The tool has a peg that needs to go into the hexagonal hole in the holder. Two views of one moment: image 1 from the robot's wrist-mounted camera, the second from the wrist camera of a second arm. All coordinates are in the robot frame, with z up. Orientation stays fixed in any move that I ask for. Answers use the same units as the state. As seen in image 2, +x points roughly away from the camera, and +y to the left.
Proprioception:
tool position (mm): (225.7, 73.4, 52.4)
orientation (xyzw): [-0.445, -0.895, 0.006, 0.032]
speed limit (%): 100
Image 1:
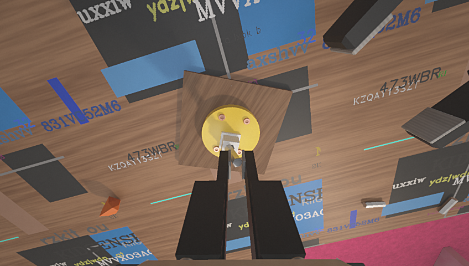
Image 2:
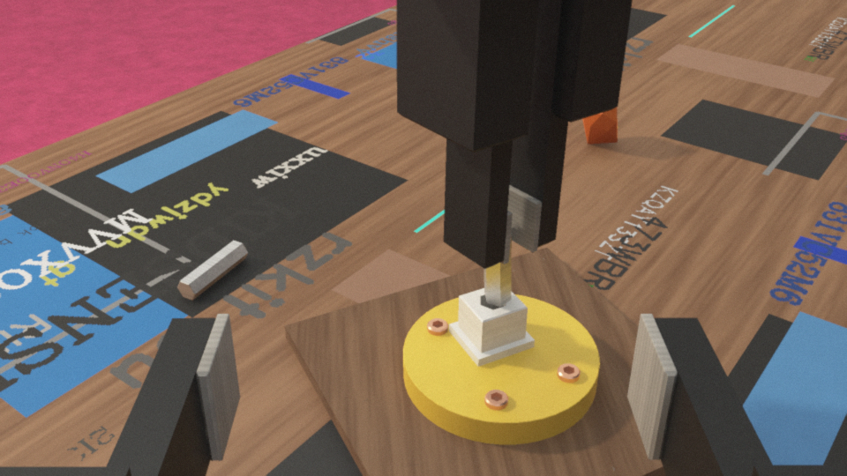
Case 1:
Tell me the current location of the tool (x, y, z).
(225.7, 73.4, 52.4)

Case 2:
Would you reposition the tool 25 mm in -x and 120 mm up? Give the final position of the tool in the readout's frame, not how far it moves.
(200.7, 73.4, 172.4)
